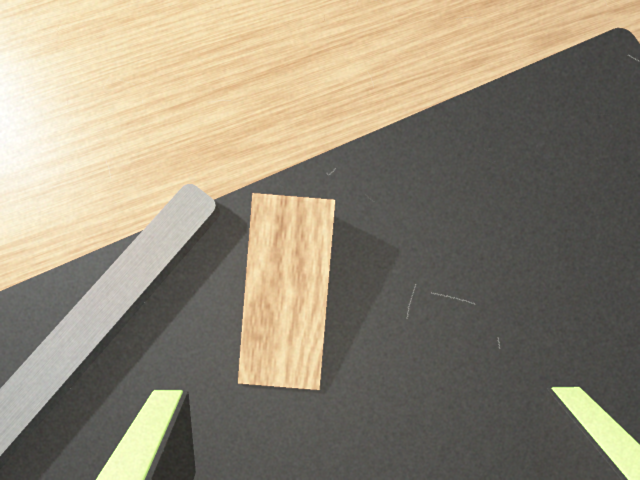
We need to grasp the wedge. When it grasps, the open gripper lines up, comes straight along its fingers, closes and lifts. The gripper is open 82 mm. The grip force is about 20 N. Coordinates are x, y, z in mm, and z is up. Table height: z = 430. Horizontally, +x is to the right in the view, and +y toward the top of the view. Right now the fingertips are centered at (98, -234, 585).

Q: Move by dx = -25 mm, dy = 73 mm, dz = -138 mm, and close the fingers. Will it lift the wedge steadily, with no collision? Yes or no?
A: Yes

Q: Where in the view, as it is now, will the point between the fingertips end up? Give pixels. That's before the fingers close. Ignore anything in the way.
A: (289, 249)

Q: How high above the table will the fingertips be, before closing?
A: 17 mm

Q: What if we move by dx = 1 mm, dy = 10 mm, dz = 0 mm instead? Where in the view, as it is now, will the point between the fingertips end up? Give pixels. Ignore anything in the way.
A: (368, 385)

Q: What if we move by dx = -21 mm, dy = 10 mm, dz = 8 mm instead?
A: (278, 387)

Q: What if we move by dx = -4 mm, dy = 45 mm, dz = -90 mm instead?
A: (331, 287)

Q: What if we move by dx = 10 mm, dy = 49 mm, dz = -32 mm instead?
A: (382, 254)

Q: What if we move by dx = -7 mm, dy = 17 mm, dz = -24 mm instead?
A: (332, 355)

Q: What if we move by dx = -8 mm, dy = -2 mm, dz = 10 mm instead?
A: (333, 447)

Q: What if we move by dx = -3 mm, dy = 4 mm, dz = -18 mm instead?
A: (348, 402)
